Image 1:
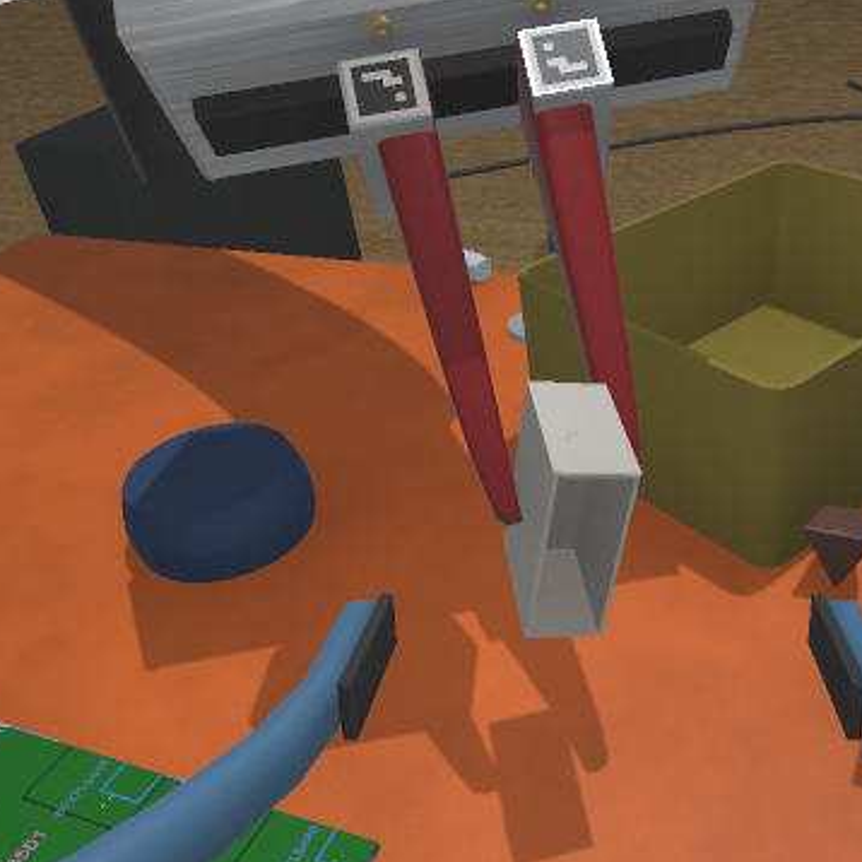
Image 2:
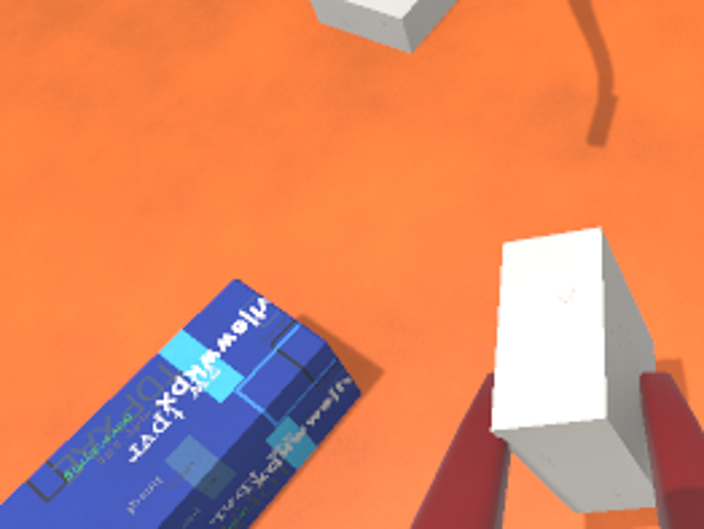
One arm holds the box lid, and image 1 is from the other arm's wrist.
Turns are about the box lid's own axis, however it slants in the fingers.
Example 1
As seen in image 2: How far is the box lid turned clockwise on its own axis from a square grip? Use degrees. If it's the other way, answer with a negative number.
-16

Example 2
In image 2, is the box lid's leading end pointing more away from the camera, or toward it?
away
